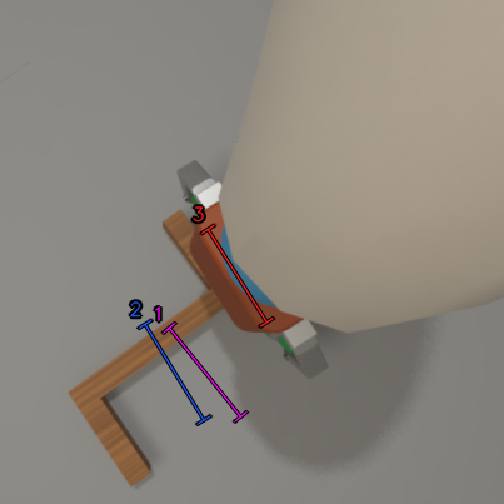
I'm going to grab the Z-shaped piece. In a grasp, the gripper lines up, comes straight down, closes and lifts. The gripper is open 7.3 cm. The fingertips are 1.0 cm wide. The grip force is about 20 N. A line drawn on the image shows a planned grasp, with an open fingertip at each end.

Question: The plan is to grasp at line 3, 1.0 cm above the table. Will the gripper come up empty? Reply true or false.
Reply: true
